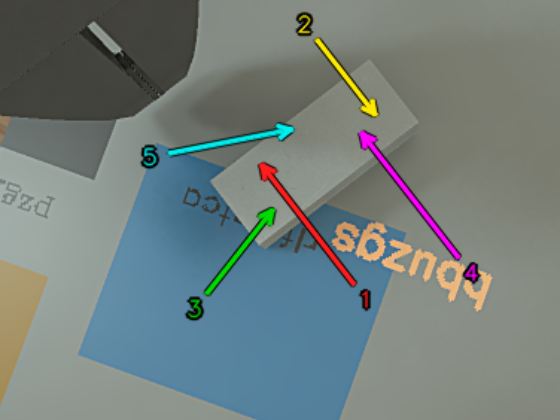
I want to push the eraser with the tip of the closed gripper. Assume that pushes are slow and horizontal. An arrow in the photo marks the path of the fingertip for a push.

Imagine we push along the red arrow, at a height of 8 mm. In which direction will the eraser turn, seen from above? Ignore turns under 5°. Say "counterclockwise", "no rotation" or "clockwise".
clockwise

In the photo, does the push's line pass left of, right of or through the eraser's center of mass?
Left of it

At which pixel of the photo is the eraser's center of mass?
(316, 156)

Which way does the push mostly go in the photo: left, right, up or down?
up

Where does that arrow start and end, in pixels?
From (353, 283) to (262, 165)
